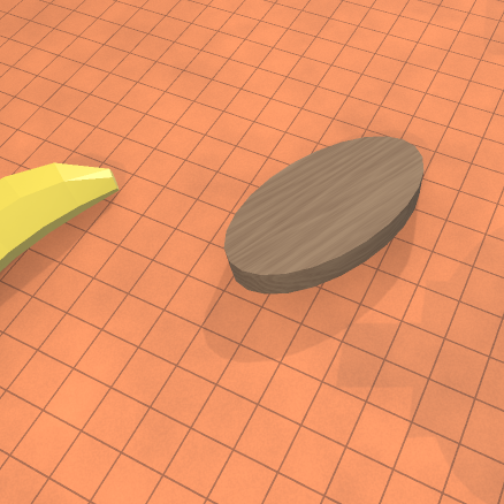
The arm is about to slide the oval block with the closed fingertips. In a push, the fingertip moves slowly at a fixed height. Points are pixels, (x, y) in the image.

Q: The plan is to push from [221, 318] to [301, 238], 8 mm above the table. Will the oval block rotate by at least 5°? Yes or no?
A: No
